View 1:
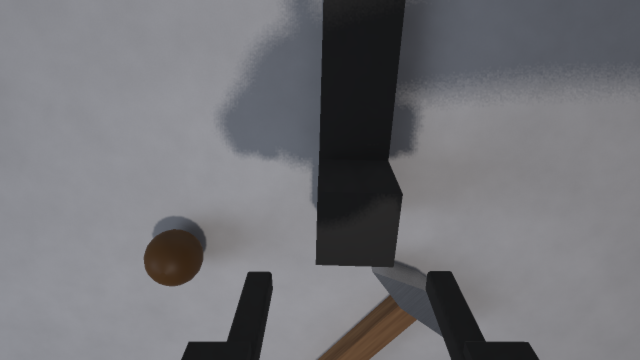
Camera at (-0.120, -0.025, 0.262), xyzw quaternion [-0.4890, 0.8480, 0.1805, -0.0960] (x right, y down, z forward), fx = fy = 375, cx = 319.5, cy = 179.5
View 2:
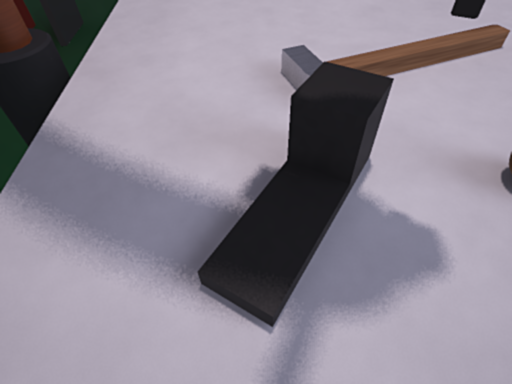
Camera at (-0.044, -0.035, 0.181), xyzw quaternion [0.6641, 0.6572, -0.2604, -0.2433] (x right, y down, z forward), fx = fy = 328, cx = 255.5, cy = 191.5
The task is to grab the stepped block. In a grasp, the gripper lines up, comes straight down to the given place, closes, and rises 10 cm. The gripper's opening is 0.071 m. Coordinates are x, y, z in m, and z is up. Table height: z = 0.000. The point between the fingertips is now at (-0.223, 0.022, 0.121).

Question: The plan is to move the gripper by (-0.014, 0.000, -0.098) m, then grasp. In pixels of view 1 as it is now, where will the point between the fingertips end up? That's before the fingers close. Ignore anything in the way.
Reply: (350, 206)

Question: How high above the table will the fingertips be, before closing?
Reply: 0.023 m

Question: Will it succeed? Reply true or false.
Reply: true

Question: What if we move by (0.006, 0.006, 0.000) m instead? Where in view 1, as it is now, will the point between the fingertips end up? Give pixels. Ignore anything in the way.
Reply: (330, 277)

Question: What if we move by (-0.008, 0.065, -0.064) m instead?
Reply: (263, 265)

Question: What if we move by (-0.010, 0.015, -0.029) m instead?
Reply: (331, 270)

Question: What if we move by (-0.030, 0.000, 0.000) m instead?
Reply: (378, 323)

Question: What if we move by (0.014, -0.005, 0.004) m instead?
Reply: (343, 258)

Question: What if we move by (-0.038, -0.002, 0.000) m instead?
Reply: (388, 332)
